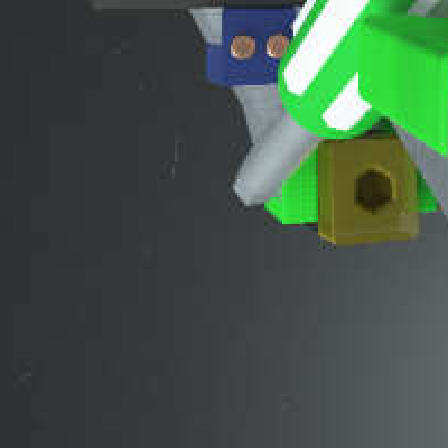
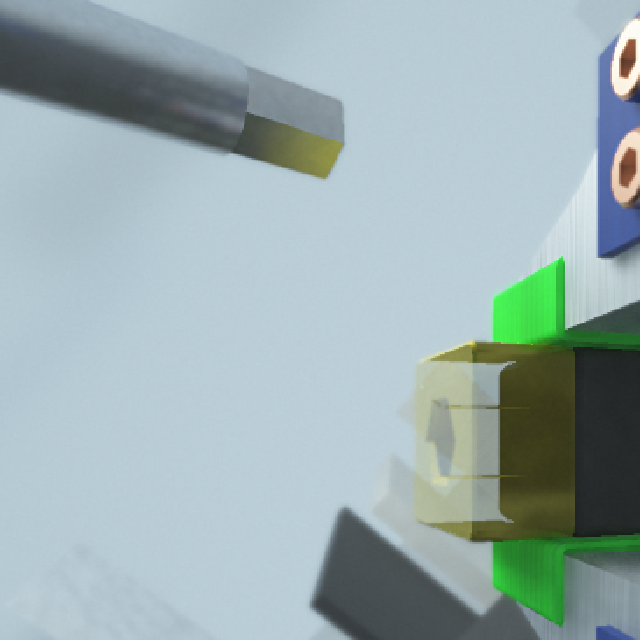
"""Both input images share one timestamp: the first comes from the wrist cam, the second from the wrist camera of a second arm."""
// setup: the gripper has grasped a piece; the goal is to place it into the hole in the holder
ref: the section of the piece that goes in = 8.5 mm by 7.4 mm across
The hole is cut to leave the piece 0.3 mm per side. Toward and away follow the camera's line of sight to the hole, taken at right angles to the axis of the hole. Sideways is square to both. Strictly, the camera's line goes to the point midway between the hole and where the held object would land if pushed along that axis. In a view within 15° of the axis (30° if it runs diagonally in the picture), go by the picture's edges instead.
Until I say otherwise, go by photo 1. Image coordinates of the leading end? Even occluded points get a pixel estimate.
(253,185)
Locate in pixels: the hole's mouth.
(375,189)
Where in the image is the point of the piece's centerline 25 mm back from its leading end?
(281,149)
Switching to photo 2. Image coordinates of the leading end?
(328,139)
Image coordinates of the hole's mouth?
(439,441)
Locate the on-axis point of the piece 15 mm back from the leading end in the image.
(170,88)
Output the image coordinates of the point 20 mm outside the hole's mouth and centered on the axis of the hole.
(251,441)
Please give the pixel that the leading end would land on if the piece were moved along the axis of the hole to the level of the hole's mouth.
(453,159)
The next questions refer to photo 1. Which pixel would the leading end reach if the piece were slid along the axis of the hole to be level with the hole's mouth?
(240,177)
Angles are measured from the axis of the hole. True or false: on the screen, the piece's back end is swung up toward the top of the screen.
True
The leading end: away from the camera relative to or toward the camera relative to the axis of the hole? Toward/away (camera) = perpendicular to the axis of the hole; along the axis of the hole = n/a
Toward
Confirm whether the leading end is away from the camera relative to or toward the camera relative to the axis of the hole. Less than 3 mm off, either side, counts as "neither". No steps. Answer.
Toward
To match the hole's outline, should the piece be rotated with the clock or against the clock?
against
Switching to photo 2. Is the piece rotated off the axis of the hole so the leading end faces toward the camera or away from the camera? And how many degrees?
20 degrees away
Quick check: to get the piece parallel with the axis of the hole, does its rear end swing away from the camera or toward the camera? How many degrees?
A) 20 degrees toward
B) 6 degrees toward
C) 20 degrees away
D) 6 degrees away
C
